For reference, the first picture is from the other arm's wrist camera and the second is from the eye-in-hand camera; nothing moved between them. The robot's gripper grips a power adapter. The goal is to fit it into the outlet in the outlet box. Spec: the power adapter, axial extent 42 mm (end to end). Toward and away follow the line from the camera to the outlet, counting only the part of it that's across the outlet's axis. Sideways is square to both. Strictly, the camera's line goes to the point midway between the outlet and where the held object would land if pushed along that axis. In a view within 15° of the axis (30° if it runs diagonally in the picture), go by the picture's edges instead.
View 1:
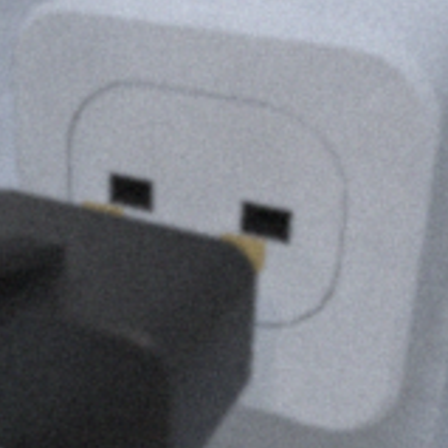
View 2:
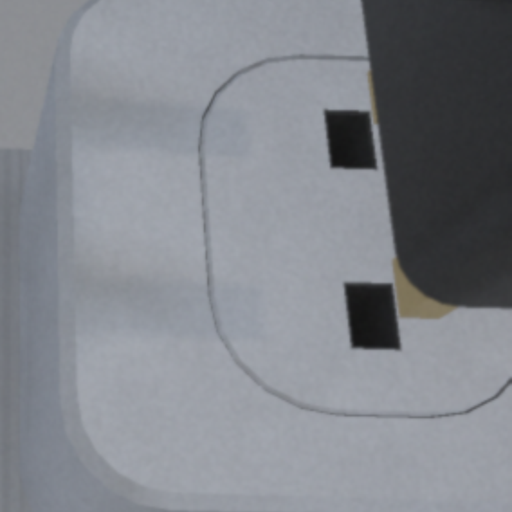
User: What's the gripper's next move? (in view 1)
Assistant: It's lined up and straight, so push it straight in.
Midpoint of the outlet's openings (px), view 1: (196, 206)
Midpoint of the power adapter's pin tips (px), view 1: (173, 230)
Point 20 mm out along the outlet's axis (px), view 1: (135, 264)
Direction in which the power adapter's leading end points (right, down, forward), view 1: [0.50, -0.41, 0.76]
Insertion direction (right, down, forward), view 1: [0.50, -0.41, 0.77]
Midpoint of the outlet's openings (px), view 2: (360, 224)
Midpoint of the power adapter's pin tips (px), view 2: (399, 192)
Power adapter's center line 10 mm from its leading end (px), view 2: (450, 145)
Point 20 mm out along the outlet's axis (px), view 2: (457, 135)
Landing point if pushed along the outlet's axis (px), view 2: (361, 227)
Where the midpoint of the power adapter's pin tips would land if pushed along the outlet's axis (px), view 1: (198, 207)
